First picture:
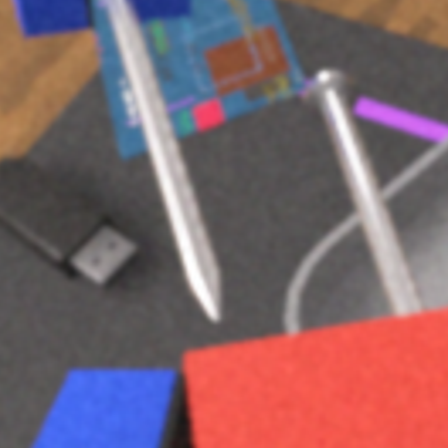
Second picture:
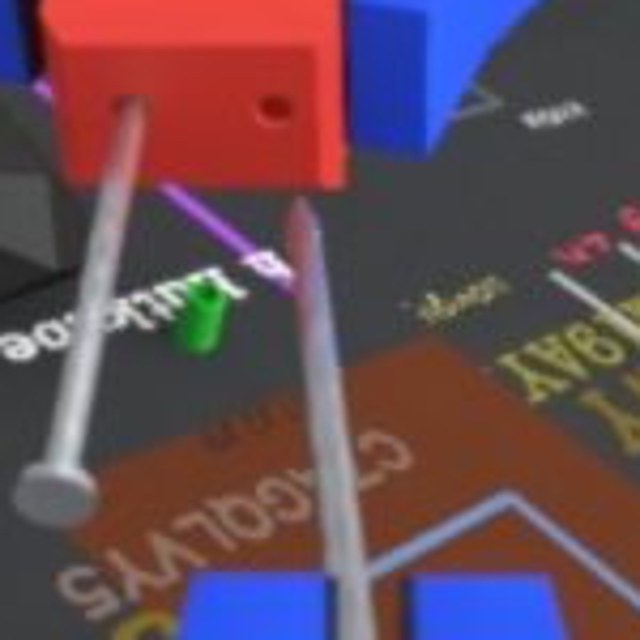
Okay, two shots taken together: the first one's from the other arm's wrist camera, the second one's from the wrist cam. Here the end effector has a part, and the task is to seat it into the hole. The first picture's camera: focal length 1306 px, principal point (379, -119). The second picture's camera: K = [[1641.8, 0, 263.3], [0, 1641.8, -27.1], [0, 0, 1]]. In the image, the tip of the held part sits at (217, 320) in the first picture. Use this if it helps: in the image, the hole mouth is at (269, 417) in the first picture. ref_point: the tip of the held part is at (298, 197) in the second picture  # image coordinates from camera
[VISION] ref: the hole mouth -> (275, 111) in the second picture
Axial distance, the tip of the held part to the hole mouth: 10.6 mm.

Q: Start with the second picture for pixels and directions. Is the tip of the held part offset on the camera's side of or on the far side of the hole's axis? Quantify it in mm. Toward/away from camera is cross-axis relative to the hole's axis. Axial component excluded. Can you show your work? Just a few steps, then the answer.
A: The second picture: tip at (298, 197), hole at (275, 111)
The first picture: tip at (217, 320), hole at (269, 417)
Let g be the gap along the axis, d the offset away from the second picture's camera, and s the offset to the right in the second picture
s ≈ 2.5 mm
In the second picture it looks 6.6 mm out along the axis: 0.65 g + 0.76 d - 0.01 s = 6.6
In the first picture it looks 7.8 mm out along the axis: 0.72 g - 0.69 d = 7.8
Solving: g = 10.5 mm, d = -0.3 mm
=> Camera's side, 0.3 mm

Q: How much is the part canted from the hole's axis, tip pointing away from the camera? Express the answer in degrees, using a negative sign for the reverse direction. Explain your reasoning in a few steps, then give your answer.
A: If it were straight, the part would be seen about 43° from end-on
It's seen about 33° from end-on
Its tail end leans 43 - 33 = 10° towards the camera, so its tip points away from the camera
=> 10
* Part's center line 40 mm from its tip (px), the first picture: (121, 9)
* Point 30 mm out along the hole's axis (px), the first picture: (219, 168)
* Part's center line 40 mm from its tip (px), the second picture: (346, 581)
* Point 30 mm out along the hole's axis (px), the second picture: (250, 390)
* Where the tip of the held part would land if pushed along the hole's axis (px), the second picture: (304, 111)
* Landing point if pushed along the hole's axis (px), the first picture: (234, 424)

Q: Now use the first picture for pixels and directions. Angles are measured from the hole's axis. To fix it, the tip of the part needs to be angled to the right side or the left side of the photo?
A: It needs to be angled to the left side.

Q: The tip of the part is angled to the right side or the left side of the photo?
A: It is angled to the right side.
